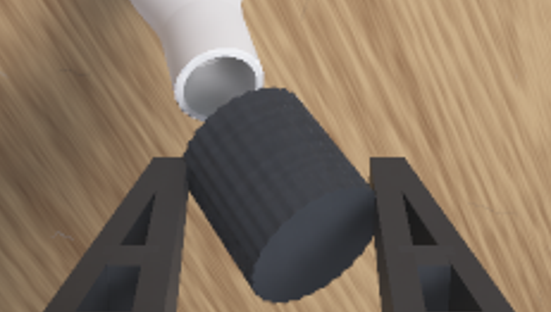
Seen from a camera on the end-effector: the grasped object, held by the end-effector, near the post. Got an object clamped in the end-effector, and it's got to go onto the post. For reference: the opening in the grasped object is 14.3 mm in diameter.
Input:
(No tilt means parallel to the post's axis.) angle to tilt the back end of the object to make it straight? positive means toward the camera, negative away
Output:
+11°
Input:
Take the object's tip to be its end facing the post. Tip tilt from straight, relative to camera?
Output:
11° toward the camera.
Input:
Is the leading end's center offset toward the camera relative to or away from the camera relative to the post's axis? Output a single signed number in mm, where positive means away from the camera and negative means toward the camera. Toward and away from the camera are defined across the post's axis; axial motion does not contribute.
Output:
2.3
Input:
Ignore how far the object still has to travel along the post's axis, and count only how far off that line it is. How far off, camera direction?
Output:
2.3 mm too far from the camera.
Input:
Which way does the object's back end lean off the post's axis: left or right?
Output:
right
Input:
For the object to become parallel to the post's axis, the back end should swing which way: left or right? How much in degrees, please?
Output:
left, 15°
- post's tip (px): [220, 87]
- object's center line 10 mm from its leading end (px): [280, 193]
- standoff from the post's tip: 10.1 mm
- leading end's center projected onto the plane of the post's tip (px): [228, 96]
